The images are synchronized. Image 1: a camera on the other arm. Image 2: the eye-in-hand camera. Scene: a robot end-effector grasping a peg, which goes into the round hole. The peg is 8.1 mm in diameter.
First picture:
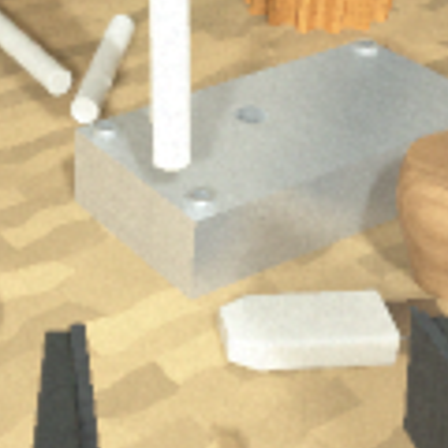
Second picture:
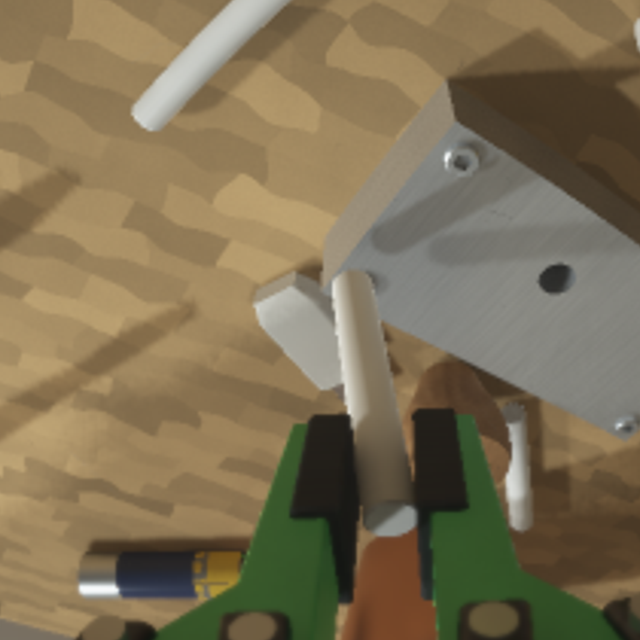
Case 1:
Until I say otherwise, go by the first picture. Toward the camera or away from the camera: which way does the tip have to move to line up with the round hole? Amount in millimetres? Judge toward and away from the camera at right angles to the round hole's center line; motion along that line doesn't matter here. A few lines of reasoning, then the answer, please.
The first picture: tip at (171, 162), round hole at (251, 114)
The second picture: tip at (352, 285), round hole at (557, 279)
Let g be the gap along the axis, d the offset away from the first picture's camera, and s the offset to the right in the first picture
s ≈ -17.2 mm
In the first picture it looks -11.7 mm out along the axis: 0.88 g + 0.47 d + 0.02 s = -11.7
In the second picture it looks -38.2 mm across the axis (right is positive): 0.99 d - 0.1 s = -38.2
Solving: g = 8.6 mm, d = -40.3 mm
So: away, 40.3 mm

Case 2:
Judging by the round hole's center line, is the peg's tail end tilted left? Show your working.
Tip at (171, 162)
30 mm back along its center line: (169, 29)
If it were straight, that would be at (177, 36)
The difference has a component of 9.4 px left
At about 4.93 px/mm, that's 9.4 / 4.93 = 1.9 mm
Its tail end leans asin(1.9 / 30) = 4° that way, so its tip points right
So: yes

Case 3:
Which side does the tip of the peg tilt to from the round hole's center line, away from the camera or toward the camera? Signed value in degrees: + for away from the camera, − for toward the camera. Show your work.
If it were straight, the peg would be seen about 59° from end-on
It's seen about 66° from end-on
Its tail end leans 66 - 59 = 7° away from the camera, so its tip points toward the camera
So: -7
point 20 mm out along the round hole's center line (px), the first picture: (257, 40)
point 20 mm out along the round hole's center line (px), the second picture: (576, 342)
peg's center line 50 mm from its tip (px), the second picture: (383, 472)
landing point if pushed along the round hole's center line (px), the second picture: (352, 260)
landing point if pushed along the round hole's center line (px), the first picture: (170, 196)

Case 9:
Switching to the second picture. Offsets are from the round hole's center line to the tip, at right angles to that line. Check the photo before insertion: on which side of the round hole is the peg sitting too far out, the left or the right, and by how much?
The left, 41.7 mm

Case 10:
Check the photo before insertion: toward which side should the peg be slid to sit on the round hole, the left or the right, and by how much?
The right, 41.7 mm

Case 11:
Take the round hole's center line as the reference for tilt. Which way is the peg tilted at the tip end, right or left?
Left

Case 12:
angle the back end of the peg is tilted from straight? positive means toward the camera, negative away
+4°

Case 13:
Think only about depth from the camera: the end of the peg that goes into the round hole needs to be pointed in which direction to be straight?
Toward the camera
